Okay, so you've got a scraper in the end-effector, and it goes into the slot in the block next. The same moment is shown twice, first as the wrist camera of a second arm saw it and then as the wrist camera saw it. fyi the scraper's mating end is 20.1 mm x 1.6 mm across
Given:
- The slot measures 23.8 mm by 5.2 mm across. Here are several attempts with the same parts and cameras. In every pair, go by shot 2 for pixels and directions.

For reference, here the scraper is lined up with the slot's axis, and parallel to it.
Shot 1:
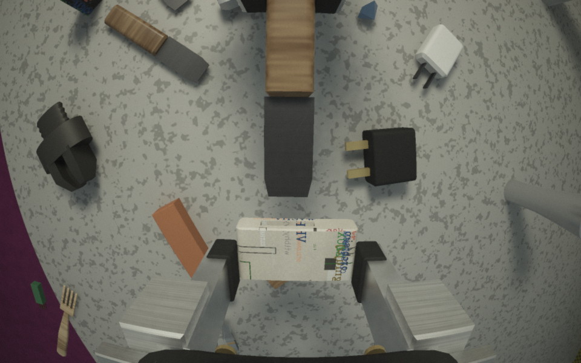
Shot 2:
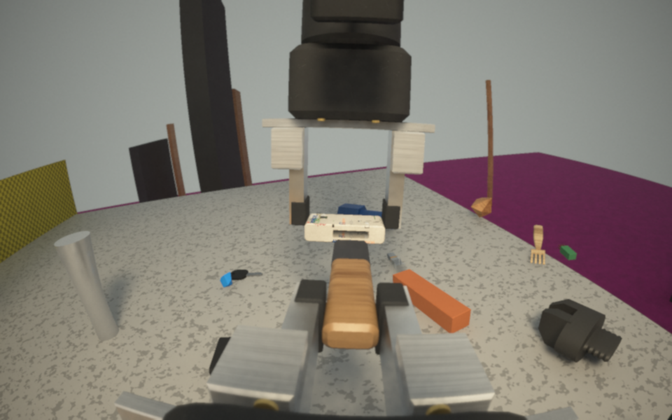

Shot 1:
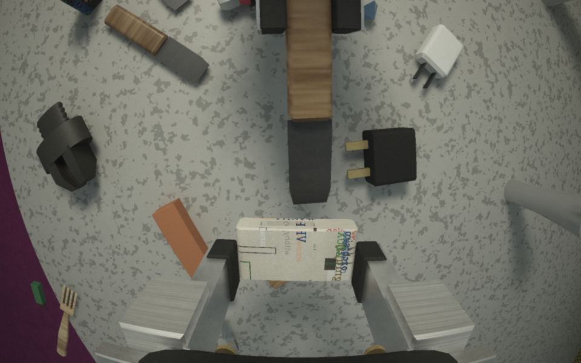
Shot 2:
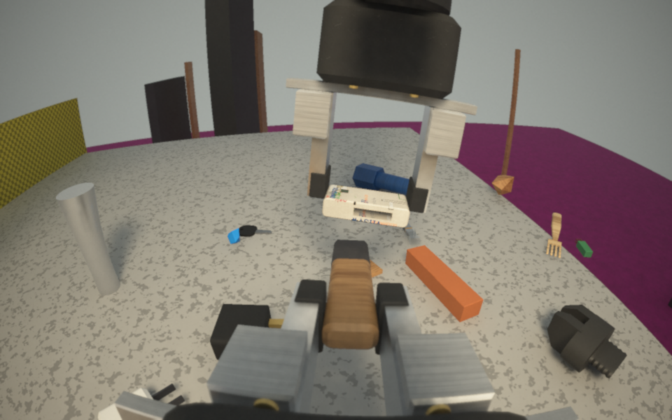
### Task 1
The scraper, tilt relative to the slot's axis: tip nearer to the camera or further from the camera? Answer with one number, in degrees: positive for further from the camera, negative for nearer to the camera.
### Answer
9
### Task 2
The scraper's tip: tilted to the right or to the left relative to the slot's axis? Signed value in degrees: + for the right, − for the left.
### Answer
-3
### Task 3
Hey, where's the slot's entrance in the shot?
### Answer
x=372, y=214

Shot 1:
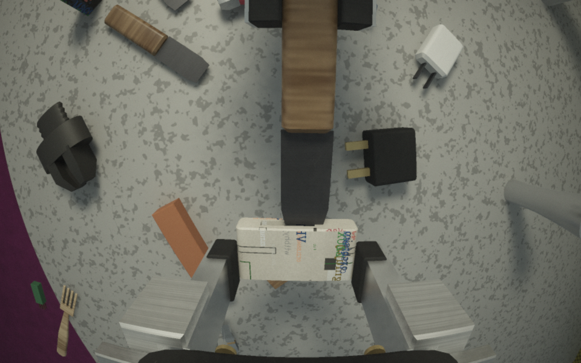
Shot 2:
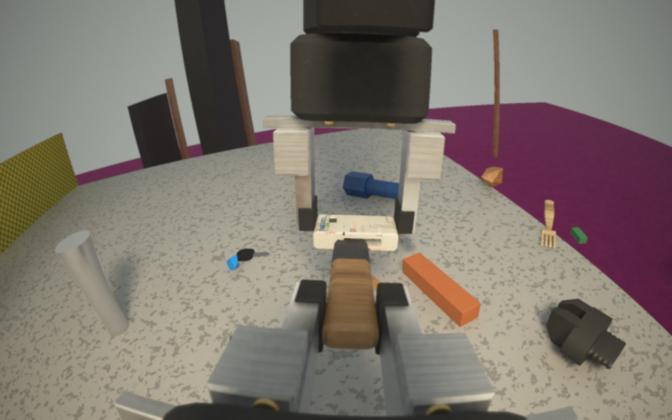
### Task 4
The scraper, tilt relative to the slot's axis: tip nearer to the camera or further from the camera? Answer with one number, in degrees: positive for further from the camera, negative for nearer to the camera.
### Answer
10
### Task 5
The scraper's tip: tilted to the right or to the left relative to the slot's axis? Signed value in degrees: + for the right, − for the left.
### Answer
-1
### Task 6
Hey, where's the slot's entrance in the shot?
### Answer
x=362, y=242

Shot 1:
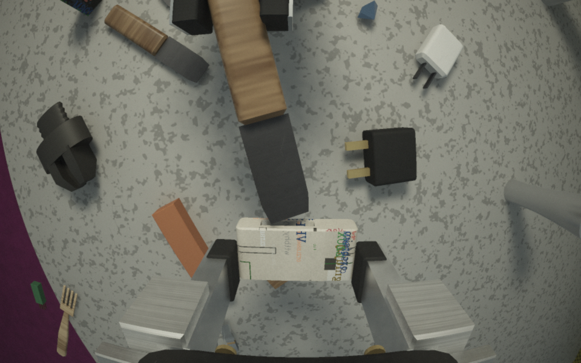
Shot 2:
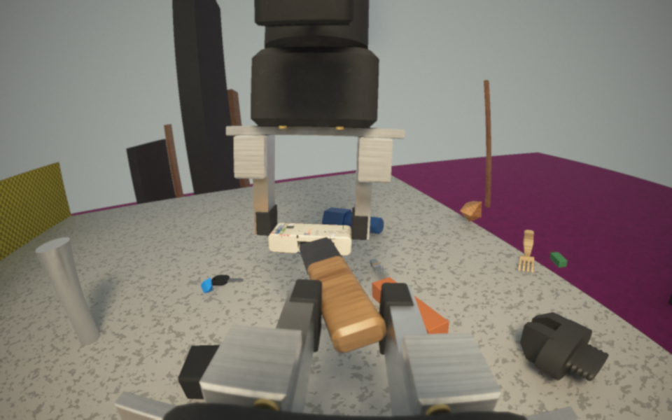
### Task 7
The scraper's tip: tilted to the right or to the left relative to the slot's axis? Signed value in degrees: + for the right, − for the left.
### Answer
-14
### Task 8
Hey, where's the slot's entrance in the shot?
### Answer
x=315, y=245

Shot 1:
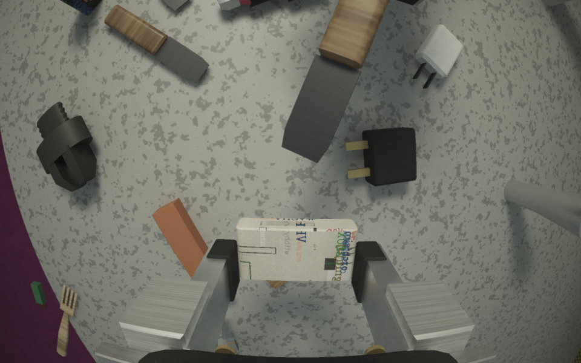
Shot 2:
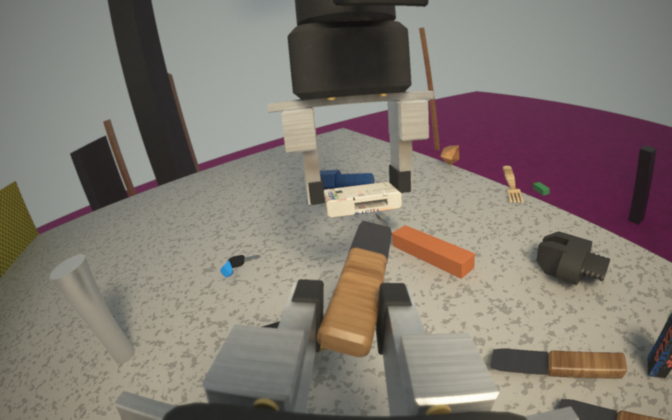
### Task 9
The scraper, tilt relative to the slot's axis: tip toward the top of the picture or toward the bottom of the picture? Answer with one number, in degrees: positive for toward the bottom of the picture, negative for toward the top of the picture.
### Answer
-2
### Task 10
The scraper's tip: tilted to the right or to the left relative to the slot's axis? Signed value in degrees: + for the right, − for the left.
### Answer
21
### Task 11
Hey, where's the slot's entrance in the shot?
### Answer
x=371, y=204

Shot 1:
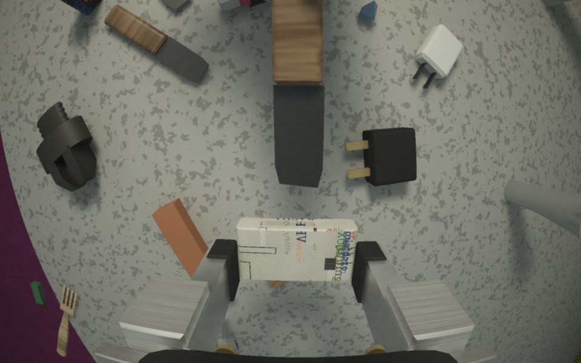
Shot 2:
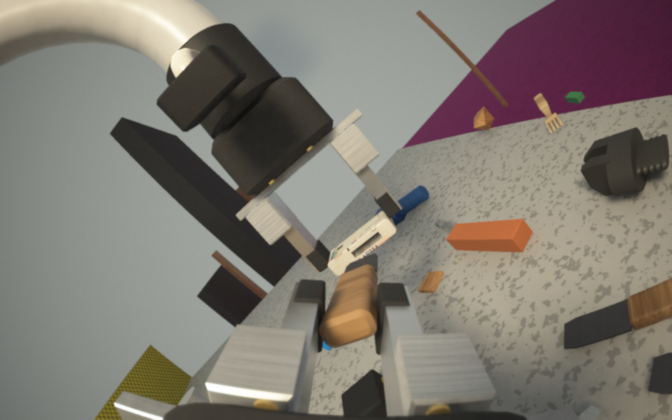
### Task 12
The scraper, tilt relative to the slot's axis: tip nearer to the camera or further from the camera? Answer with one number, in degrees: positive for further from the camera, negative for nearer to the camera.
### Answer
7
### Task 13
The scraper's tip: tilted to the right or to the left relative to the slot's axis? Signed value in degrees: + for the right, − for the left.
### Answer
3
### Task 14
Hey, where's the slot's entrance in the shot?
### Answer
x=366, y=245
